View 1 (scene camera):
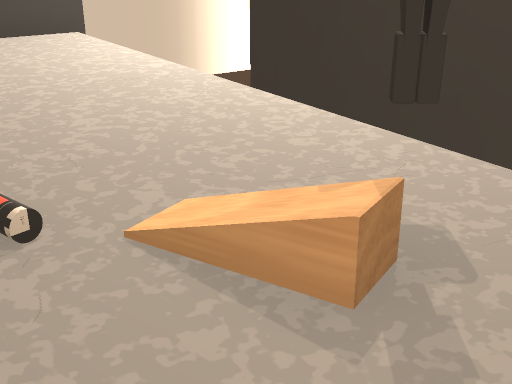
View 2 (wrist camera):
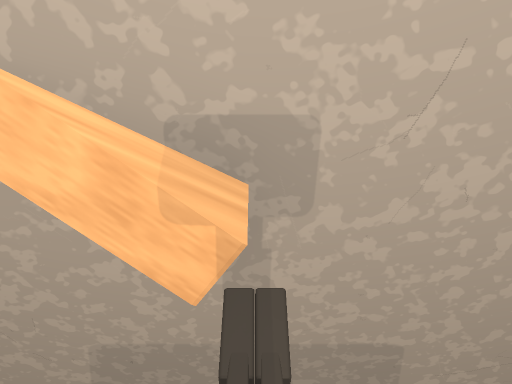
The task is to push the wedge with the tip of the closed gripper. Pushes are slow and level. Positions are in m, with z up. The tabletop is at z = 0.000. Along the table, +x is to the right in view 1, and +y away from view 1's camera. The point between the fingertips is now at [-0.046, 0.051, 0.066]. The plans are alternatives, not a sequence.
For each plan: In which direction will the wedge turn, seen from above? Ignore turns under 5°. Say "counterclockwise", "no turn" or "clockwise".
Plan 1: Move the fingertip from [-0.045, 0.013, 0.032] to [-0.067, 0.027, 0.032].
no turn
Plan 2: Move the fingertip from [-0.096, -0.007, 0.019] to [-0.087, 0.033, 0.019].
counterclockwise
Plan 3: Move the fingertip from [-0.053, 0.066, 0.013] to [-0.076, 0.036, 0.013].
clockwise
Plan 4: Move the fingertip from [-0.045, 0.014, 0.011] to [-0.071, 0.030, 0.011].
no turn
